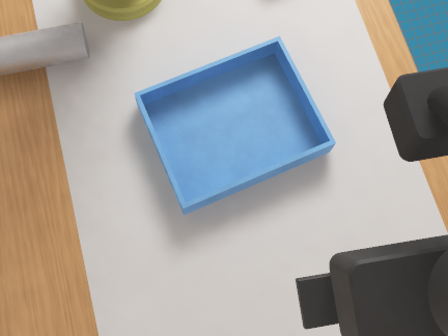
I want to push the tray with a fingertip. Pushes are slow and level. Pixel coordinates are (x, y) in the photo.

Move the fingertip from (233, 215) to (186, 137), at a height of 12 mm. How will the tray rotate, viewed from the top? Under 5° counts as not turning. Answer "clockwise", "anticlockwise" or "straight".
clockwise
